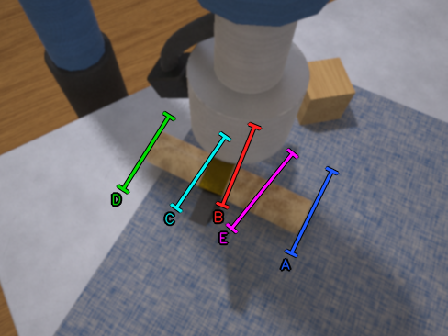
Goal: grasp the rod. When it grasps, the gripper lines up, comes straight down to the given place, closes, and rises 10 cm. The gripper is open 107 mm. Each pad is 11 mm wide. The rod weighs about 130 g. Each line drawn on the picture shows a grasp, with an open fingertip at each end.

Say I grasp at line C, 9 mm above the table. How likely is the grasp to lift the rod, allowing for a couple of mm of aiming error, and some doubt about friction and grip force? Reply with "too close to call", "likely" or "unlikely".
likely
